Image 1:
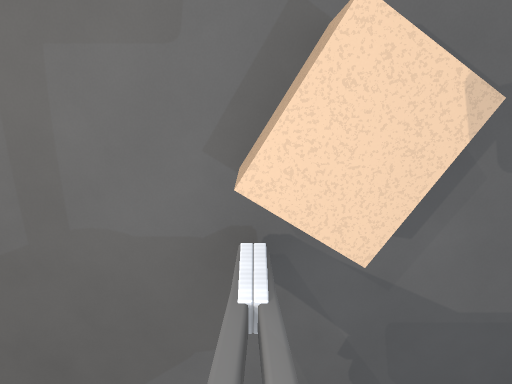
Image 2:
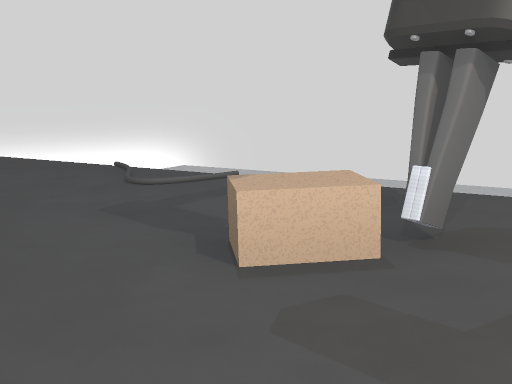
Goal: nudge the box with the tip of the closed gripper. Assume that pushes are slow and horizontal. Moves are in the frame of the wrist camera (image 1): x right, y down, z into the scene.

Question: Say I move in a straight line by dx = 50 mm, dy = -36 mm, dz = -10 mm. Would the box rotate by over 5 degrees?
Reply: Yes

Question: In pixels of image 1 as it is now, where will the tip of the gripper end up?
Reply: [366, 182]

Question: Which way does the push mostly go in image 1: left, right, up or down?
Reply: right

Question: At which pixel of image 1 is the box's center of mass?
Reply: [346, 139]
